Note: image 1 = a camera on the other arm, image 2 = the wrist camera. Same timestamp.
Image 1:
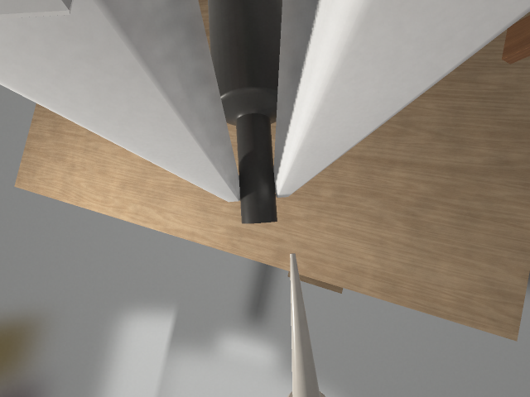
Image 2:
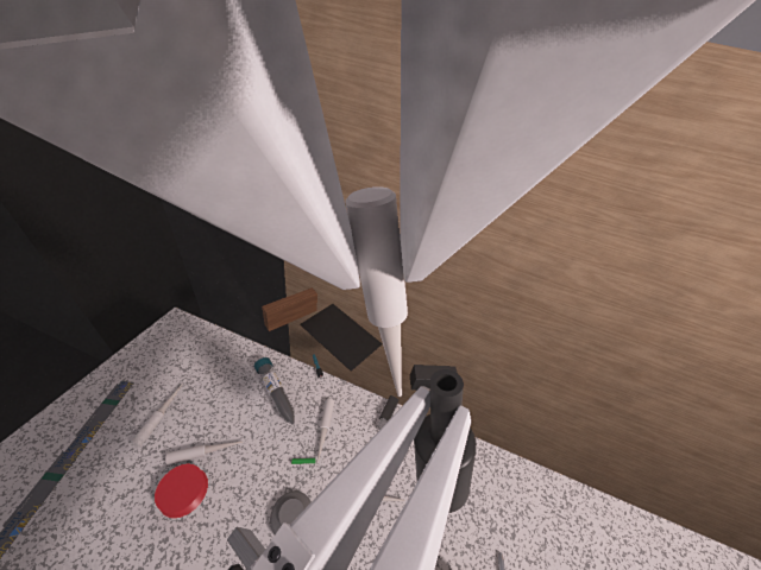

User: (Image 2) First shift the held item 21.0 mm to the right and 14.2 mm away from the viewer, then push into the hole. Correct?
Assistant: Yes. It's already straight, so go ahead.
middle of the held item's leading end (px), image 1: [292, 253]
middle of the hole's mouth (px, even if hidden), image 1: [259, 222]
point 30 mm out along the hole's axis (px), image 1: [264, 293]
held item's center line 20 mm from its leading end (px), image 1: [298, 317]
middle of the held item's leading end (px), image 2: [399, 394]
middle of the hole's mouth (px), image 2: [446, 382]
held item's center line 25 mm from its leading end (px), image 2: [393, 354]
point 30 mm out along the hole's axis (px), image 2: [448, 336]
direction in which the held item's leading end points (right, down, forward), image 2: [0.13, 0.81, 0.57]
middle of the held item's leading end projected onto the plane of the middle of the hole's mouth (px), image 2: [401, 408]
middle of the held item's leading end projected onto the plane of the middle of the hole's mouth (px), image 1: [290, 222]
